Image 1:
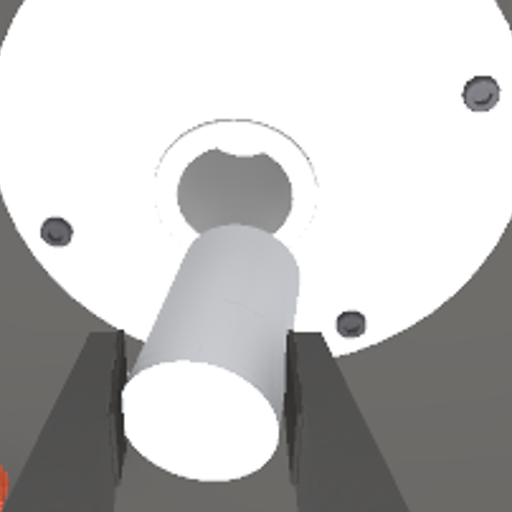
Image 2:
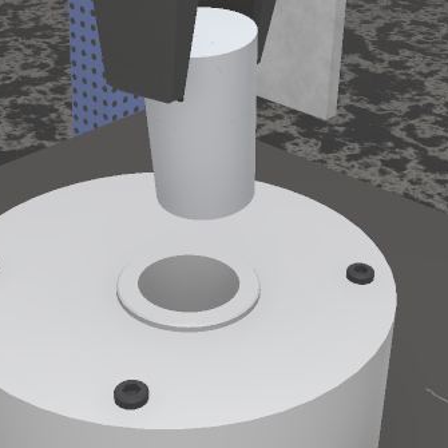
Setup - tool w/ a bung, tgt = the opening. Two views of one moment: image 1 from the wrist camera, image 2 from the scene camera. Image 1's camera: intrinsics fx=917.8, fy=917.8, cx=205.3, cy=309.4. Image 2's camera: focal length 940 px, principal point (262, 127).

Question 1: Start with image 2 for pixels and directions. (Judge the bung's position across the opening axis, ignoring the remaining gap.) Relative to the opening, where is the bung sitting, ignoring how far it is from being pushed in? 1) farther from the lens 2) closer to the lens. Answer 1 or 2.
1
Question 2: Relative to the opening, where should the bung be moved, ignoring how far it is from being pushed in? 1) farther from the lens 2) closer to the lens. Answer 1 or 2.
2
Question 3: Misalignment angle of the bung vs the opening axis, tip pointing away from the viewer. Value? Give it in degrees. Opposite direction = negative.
5.5
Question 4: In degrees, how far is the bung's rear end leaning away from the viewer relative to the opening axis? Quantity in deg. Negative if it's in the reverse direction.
-5.5
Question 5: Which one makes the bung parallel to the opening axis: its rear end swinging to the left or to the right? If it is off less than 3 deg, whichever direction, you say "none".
right
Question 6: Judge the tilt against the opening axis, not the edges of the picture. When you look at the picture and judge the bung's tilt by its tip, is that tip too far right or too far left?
The tip is too far right.
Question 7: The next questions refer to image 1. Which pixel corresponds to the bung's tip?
(240, 275)
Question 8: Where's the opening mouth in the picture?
(234, 197)
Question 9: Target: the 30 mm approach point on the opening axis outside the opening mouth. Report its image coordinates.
(224, 292)
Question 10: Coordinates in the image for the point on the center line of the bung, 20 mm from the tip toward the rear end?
(219, 348)
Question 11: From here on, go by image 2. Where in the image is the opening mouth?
(189, 282)
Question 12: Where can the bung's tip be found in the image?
(205, 191)
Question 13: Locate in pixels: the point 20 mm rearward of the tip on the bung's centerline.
(201, 108)
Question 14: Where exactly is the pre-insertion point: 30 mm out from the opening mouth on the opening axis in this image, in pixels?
(191, 159)
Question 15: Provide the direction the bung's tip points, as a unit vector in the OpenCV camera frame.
[0.01, 0.87, 0.50]
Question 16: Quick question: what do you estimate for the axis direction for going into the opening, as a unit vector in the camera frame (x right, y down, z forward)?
[-0.05, 0.91, 0.41]
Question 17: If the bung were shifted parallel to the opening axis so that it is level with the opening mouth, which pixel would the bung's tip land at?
(203, 280)
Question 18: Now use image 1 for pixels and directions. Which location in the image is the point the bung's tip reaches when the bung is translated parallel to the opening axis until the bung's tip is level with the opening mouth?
(246, 207)
